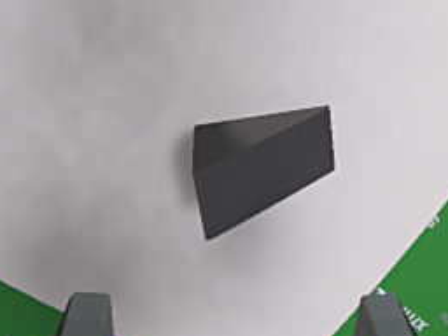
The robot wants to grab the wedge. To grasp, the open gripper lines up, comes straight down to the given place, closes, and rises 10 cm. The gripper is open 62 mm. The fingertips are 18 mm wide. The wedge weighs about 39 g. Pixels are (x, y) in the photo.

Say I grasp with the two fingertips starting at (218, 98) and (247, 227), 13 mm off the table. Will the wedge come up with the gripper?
Yes.
